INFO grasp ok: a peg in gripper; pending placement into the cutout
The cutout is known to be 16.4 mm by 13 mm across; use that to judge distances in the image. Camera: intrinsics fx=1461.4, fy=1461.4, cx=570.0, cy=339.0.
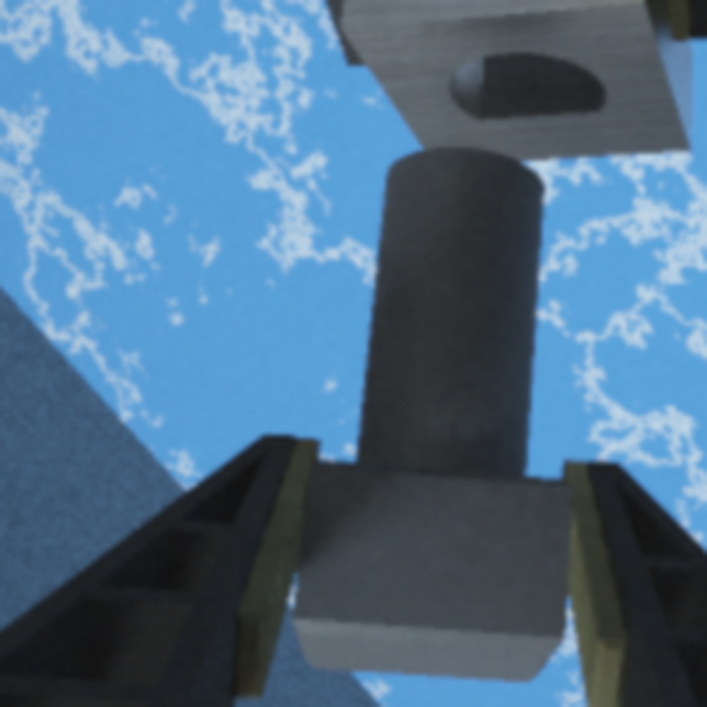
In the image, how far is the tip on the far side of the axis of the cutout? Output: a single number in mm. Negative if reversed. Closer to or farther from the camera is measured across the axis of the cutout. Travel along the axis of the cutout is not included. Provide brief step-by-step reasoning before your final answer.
Tip at (465, 185), cutout at (528, 94)
Gap along the axis ≈ 11.1 mm
Pushed straight in, it lands at (473, 87)
Its miss has a component of 1.9 px closer to the camera
Scale that way ≈ 4.78 px/mm
Offset = 1.9 / 4.78 = 0.4 mm
Final answer: -0.4
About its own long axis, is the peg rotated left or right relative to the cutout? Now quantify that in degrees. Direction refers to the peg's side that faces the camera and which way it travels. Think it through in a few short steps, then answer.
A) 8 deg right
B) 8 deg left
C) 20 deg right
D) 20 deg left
Across its tip, its midline runs from (386, 177) to (544, 193)
Matched to the cutout, that would run from (390, 189) to (542, 180)
So it's rolled about 20° right
Final answer: C
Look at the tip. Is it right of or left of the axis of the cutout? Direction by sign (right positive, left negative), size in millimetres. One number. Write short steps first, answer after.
Tip at (465, 185), cutout at (528, 94)
Gap along the axis ≈ 11.1 mm
Pushed straight in, it lands at (473, 87)
Its miss has a component of 54.8 px left
Scale that way ≈ 9.66 px/mm
Offset = 54.8 / 9.66 = 5.7 mm
Final answer: -5.7
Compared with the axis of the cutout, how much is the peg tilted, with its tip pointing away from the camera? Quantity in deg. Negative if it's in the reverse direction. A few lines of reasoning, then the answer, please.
If it were straight, the peg would be seen about 64° from end-on
It's seen about 63° from end-on
Its tail end leans 64 - 63 = 1° closer to the camera, so its tip points farther from the camera
Final answer: 1
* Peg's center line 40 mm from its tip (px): (432, 578)
